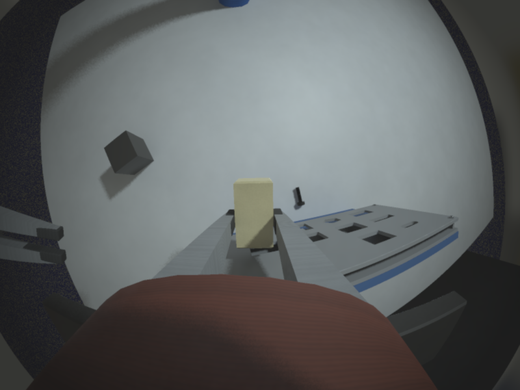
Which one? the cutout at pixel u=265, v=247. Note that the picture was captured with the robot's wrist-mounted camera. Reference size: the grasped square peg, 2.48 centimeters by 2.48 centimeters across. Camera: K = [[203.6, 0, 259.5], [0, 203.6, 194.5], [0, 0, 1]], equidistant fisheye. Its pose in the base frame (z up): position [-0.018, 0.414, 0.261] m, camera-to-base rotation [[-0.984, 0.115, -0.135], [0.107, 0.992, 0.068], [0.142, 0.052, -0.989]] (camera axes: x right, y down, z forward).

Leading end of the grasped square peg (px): (255, 241)
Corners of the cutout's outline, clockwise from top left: (248, 246), (277, 240), (284, 249), (251, 255)
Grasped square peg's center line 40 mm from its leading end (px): (253, 187)
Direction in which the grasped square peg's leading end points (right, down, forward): [0.02, 0.98, 0.17]
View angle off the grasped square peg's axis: 67°
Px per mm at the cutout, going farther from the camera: 0.4
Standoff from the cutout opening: 10.9 mm
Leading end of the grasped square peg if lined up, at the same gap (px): (263, 235)
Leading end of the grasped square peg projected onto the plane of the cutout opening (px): (257, 255)
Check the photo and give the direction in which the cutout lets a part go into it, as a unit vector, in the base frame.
[-0.05, 1.00, 0.00]
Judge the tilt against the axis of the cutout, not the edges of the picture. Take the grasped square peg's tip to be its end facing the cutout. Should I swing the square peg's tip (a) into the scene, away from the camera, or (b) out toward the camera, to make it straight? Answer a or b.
b
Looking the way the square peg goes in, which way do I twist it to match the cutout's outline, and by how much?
Counterclockwise, 8°
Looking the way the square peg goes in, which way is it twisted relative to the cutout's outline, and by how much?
Clockwise, 8°
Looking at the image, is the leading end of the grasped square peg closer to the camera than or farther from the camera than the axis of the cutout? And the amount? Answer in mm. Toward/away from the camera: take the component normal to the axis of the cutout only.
Hard to tell from this view: somewhere between 22.0 mm closer and 11.0 mm closer. I'd look again from closer, or from another side.
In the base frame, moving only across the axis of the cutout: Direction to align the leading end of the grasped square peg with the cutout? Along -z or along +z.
-z
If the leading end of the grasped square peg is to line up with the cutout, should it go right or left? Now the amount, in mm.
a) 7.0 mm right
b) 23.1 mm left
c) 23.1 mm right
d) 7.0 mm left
a
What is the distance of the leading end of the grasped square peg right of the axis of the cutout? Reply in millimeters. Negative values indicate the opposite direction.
-7.0
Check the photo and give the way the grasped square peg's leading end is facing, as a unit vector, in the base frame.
[0.07, 0.99, -0.12]
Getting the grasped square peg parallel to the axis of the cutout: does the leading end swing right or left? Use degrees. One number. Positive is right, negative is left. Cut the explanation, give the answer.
7
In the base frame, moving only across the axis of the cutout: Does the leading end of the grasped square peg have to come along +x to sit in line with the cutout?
No
